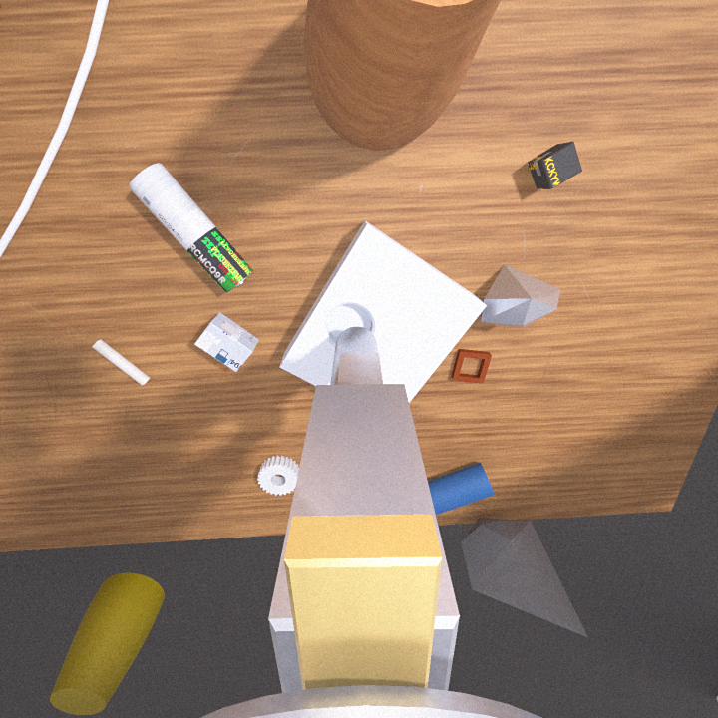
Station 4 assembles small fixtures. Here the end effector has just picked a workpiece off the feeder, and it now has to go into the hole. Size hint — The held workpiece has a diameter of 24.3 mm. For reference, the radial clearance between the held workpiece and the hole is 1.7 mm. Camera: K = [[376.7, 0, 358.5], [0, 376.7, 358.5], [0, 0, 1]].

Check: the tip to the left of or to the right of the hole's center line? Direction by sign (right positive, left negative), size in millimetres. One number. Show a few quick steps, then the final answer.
Tip at (356, 346), hole at (349, 327)
Gap along the axis ≈ 8.3 mm
Pushed straight in, it lands at (355, 340)
Its miss has a component of 5.6 px right
Scale that way ≈ 1.67 px/mm
Offset = 5.6 / 1.67 = 3.4 mm
Answer: 3.4
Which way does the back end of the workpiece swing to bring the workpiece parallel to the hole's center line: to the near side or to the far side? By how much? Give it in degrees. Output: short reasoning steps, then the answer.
Tip at (356, 346)
10 mm back along its center line: (356, 353)
If it were straight, that would be at (357, 353)
The difference has a component of 0.2 px to the near side
At about 1.63 px/mm, that's 0.2 / 1.63 = 0.1 mm
Its back end leans asin(0.1 / 10) = 1° that way, so its tip points to the far side
Answer: Far side, 1 deg
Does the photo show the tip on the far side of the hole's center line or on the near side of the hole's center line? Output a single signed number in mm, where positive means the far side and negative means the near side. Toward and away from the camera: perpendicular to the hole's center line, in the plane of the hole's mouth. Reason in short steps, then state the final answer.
Tip at (356, 346), hole at (349, 327)
Gap along the axis ≈ 8.3 mm
Pushed straight in, it lands at (355, 340)
Its miss has a component of 13.6 px to the far side
Scale that way ≈ 1.56 px/mm
Offset = 13.6 / 1.56 = 8.7 mm
Answer: 8.7
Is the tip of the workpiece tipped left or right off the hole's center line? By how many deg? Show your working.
Tip at (356, 346)
10 mm back along its center line: (356, 353)
If it were straight, that would be at (357, 353)
The difference has a component of 0.6 px left
At about 1.79 px/mm, that's 0.6 / 1.79 = 0.3 mm
Its back end leans asin(0.3 / 10) = 2° that way, so its tip points right
Answer: Right, 2 deg
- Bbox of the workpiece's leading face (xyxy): [335, 326, 377, 364]
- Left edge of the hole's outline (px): (326, 329)
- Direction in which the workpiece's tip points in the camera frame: [0.00, -0.42, 0.91]
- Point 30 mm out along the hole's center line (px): (350, 347)
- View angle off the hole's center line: 21 deg
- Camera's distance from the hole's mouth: 22.4 cm
